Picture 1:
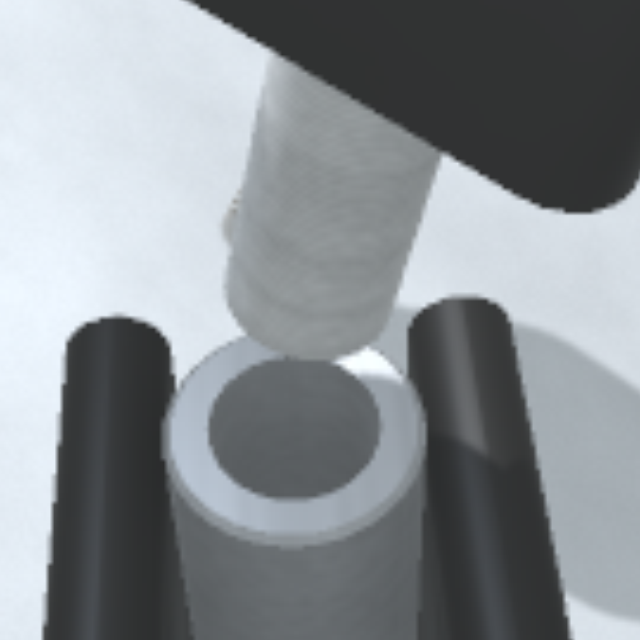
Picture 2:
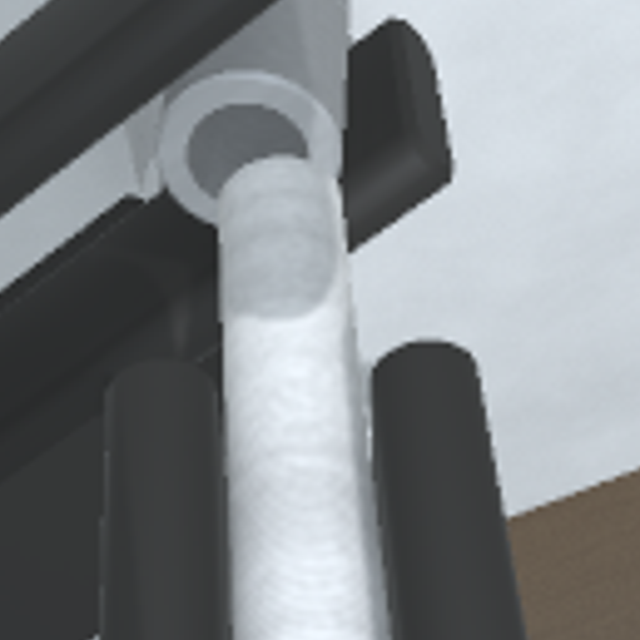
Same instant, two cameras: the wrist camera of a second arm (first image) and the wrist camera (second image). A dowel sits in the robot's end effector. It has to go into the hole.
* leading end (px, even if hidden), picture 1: (304,306)
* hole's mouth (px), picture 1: (294,425)
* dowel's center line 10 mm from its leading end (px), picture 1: (341,163)
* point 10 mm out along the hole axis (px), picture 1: (286,296)
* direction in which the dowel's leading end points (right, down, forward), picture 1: [-0.17, 0.67, 0.72]
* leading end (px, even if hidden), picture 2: (279,192)
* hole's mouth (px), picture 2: (247,157)
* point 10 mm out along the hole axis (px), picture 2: (236,238)
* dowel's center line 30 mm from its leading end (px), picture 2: (306,573)
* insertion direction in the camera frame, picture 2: [0.06, -0.54, 0.84]
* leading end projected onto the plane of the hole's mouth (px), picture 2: (284,145)
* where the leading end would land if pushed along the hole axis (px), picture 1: (308,381)

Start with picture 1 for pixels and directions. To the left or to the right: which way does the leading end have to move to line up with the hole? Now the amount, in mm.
left, 1 mm

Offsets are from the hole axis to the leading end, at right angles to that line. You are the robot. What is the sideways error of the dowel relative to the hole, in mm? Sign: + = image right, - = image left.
+1 mm

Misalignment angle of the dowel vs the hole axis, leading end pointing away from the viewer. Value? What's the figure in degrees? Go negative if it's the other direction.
1.1

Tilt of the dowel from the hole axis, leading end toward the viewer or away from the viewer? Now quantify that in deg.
away, 1.1 deg

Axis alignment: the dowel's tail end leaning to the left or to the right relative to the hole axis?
right

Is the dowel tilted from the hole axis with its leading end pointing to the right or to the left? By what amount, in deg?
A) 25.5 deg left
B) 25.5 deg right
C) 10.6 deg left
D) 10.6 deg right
C

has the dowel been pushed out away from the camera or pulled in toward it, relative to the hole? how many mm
pushed out away from the camera, 3 mm
